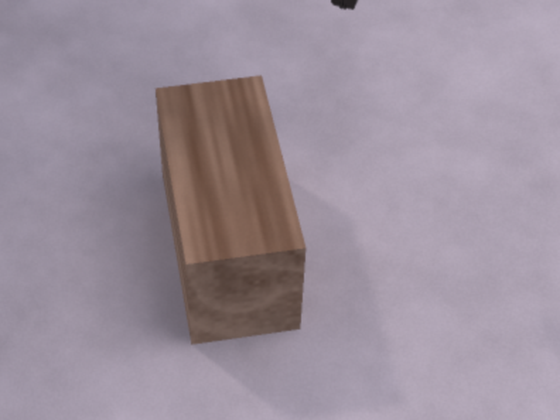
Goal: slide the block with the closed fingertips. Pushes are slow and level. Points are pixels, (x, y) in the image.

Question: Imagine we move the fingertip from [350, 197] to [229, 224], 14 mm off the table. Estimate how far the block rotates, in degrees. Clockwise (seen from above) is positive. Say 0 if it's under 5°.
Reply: 0
